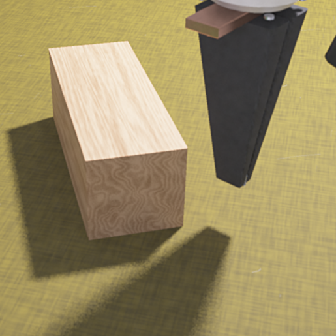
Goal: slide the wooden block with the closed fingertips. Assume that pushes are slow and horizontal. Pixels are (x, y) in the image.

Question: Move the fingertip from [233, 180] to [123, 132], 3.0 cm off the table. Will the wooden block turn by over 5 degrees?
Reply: Yes.
